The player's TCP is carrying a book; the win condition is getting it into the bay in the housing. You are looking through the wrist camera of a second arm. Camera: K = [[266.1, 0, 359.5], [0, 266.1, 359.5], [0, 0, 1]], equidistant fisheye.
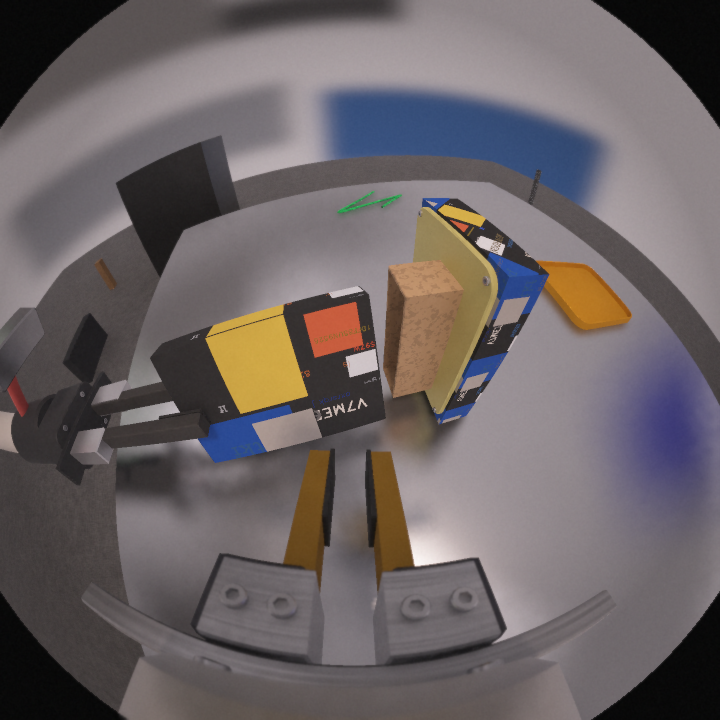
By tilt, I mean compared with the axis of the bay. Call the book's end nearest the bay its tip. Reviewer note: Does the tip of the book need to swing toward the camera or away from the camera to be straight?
The tip needs to swing 2° toward the camera.
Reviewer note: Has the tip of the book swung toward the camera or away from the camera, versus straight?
The tip has swung 2° away from the camera.
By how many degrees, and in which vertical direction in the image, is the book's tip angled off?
3° up
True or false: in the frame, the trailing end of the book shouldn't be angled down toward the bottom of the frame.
True
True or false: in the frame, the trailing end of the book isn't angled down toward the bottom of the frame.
False
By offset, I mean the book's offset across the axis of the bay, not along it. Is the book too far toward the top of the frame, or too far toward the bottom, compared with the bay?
Too far toward the bottom
